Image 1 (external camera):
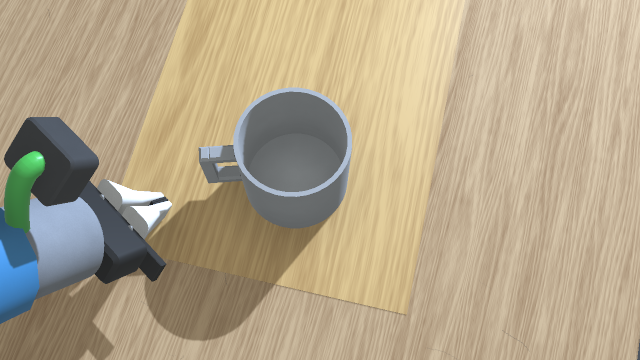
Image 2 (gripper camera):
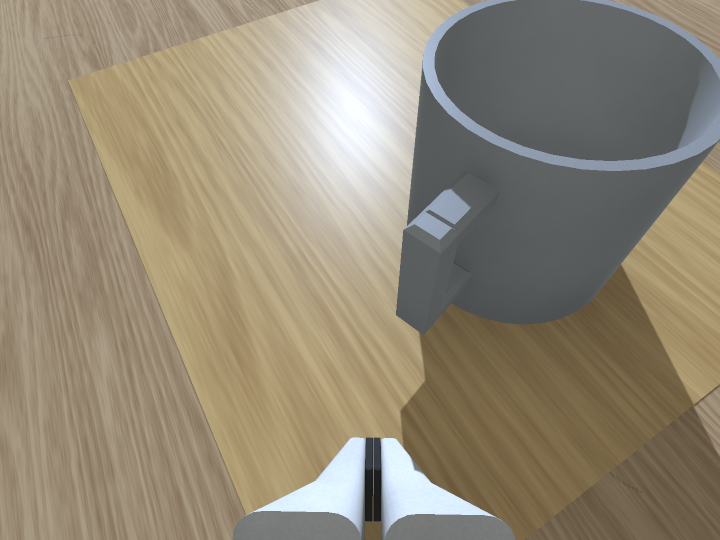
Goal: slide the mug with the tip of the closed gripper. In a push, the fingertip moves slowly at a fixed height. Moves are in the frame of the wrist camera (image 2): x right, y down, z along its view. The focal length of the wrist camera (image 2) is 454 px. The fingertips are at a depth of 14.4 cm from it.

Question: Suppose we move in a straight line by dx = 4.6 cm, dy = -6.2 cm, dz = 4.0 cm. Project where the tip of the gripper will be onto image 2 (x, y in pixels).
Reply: (482, 265)

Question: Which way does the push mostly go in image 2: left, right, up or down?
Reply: up

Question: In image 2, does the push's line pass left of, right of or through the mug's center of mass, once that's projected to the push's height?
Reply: Through it

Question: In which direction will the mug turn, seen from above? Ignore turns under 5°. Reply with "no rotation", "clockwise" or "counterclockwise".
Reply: no rotation

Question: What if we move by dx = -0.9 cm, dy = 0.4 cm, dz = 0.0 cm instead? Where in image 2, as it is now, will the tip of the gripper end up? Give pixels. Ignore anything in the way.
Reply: (343, 472)
